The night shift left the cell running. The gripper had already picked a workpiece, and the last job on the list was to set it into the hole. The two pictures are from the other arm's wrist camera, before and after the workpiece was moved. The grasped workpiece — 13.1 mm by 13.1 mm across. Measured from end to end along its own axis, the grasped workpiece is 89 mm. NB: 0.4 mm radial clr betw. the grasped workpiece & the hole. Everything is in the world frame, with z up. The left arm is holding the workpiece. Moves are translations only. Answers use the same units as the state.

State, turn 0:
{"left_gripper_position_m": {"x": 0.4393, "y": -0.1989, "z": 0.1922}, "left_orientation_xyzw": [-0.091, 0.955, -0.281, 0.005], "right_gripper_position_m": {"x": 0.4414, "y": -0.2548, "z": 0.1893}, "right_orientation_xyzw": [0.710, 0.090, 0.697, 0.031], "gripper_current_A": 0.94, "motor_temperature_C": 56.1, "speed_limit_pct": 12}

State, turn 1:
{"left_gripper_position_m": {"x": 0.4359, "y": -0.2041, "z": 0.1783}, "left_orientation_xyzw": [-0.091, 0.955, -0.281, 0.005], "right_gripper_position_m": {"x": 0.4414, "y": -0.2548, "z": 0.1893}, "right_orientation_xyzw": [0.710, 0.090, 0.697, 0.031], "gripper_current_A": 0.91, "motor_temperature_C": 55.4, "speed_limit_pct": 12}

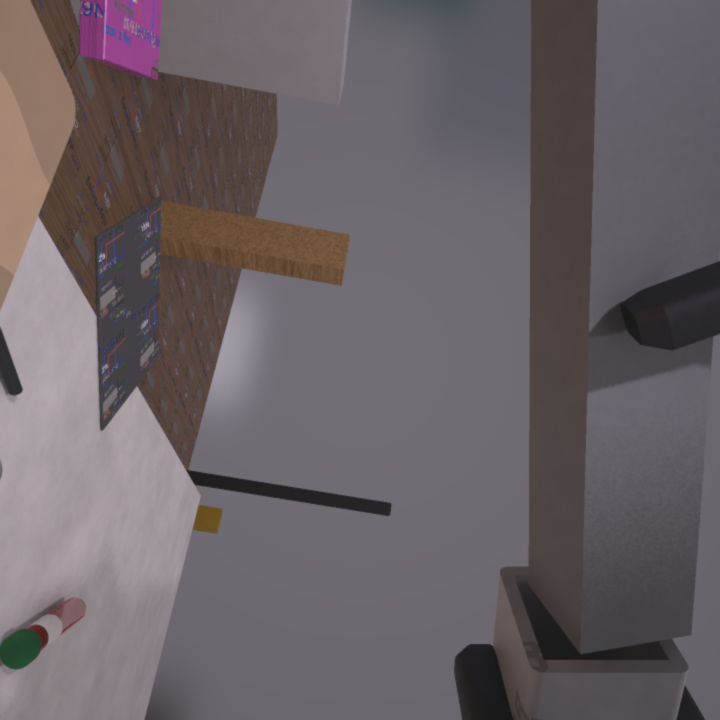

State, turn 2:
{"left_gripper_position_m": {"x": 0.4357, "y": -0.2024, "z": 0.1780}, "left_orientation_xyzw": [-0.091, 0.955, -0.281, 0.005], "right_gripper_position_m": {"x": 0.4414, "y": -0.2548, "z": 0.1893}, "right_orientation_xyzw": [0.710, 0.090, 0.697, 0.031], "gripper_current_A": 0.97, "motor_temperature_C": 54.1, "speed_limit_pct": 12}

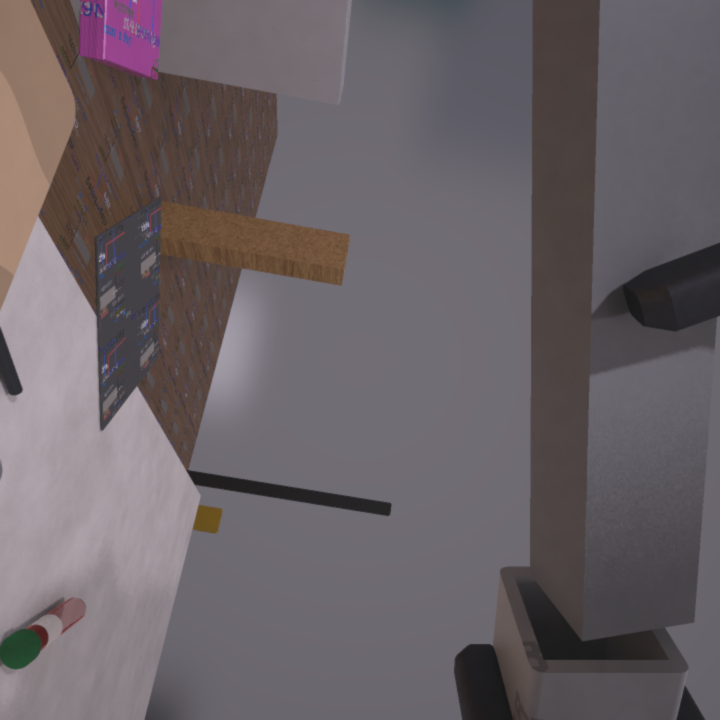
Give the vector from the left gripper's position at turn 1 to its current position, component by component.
{"x": -0.0002, "y": 0.0017, "z": -0.0003}
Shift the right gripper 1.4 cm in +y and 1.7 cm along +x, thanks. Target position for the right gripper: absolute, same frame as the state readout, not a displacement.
{"x": 0.4584, "y": -0.2408, "z": 0.1893}
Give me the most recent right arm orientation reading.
[0.710, 0.090, 0.697, 0.031]
